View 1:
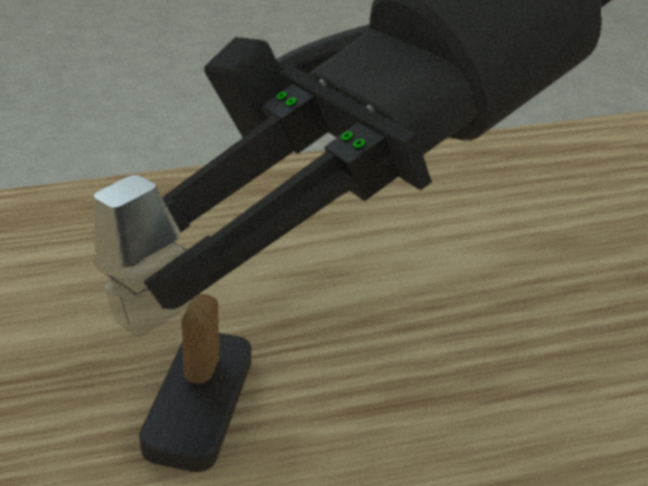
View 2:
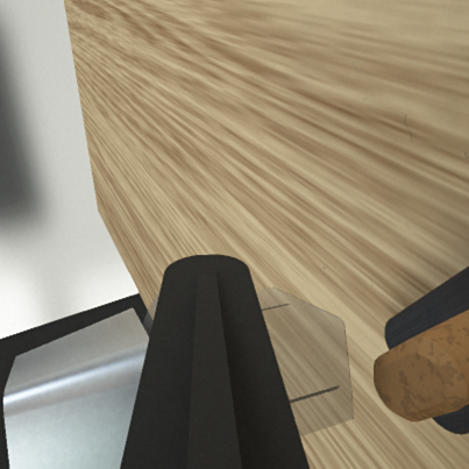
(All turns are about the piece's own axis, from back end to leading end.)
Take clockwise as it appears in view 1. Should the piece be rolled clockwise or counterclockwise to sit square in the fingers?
Clockwise
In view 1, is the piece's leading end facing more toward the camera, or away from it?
Away
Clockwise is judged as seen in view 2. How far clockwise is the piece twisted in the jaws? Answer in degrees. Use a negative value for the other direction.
-14
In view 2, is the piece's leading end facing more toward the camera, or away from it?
Away
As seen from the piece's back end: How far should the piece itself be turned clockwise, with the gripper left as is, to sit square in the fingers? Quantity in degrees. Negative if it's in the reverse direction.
14
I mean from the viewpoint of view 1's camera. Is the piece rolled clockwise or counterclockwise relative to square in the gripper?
Counterclockwise
